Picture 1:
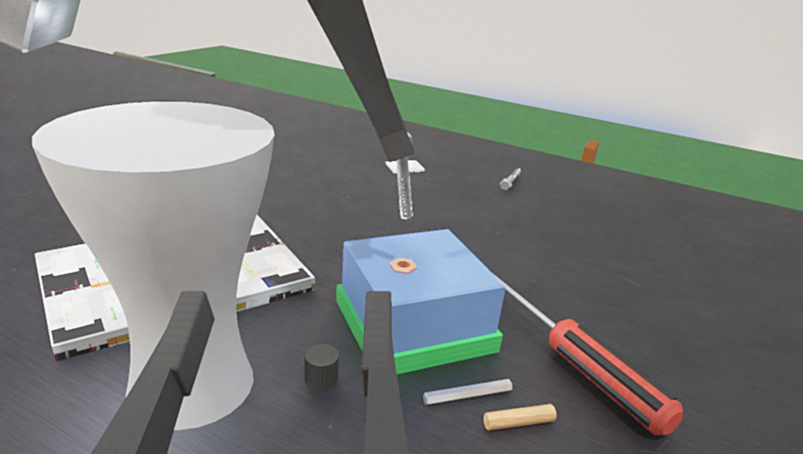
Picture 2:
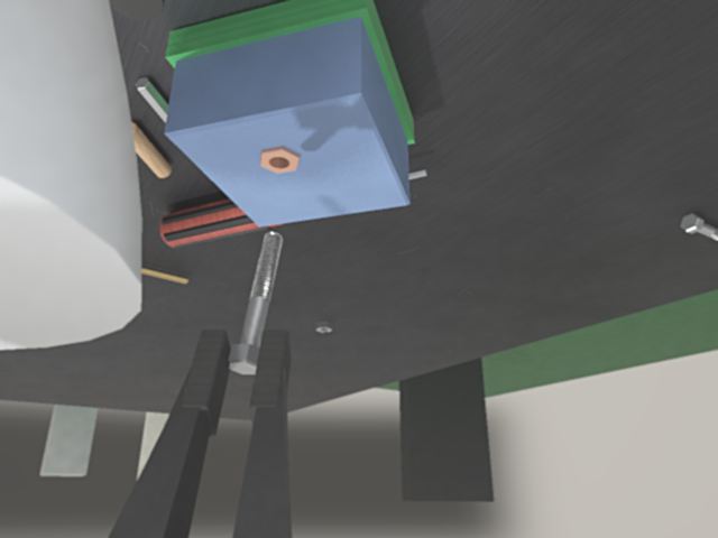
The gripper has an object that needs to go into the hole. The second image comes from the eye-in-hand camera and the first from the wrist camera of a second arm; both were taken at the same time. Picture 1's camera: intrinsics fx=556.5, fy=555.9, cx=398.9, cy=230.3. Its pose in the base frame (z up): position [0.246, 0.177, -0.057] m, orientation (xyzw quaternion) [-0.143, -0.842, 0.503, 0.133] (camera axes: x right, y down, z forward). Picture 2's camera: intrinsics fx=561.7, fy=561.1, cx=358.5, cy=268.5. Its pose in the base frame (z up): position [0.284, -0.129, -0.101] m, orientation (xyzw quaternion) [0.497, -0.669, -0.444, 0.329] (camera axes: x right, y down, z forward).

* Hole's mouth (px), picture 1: (403, 264)
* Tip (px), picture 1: (406, 216)
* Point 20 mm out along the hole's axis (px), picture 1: (406, 231)
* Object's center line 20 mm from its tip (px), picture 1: (404, 182)
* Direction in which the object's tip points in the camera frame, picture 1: [0.07, 0.83, 0.56]
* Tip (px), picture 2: (274, 237)
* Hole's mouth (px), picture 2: (279, 162)
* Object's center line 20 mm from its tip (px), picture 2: (261, 291)
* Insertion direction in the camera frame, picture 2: [0.00, -0.92, 0.39]
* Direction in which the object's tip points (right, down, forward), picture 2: [0.10, -0.84, 0.53]
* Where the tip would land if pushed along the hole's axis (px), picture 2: (279, 161)
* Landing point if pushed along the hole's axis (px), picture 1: (402, 264)
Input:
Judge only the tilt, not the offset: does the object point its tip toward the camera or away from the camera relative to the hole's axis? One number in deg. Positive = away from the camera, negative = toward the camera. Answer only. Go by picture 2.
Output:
8
